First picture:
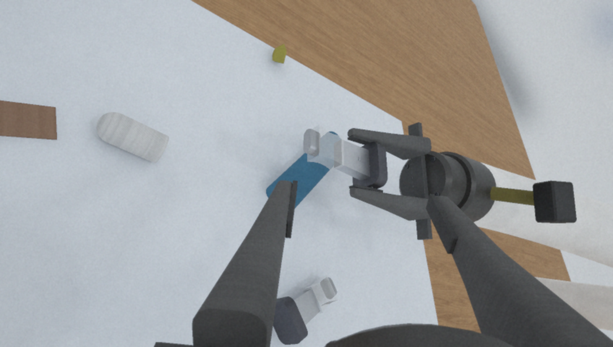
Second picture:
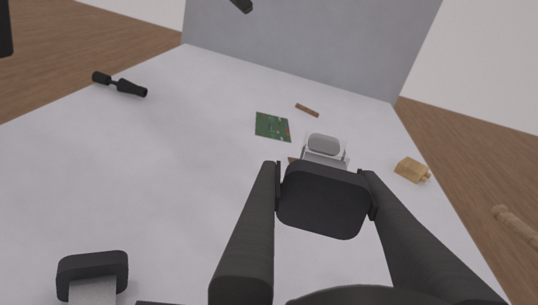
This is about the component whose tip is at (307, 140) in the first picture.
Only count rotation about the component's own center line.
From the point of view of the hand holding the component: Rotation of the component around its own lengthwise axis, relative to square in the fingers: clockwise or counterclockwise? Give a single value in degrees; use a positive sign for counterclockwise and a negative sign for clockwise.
-6
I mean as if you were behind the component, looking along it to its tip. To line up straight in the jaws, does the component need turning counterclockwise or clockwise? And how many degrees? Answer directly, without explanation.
Counterclockwise, 6°
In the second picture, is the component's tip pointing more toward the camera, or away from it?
Away
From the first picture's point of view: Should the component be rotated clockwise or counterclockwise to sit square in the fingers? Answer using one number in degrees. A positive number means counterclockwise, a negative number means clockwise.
-6
